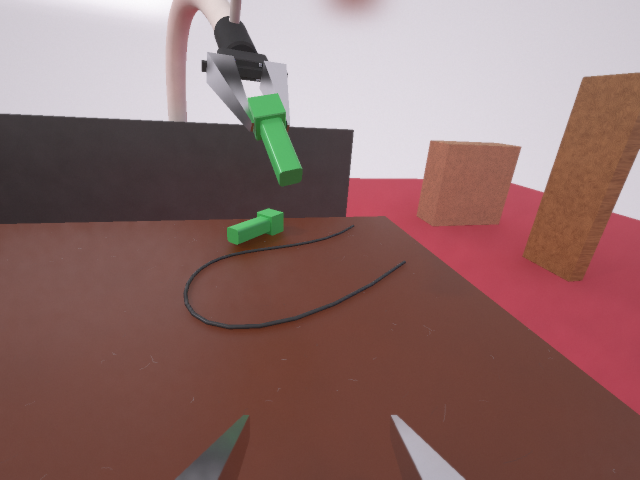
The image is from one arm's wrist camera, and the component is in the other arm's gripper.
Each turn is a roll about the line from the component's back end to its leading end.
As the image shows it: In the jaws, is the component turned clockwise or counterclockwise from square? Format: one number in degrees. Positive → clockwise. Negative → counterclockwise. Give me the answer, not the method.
-14
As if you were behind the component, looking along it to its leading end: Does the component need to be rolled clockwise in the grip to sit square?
No
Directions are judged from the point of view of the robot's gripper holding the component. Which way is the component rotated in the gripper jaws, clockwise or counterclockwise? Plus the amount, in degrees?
14° clockwise
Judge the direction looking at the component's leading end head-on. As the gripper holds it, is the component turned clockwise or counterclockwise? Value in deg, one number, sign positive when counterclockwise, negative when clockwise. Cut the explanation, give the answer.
14
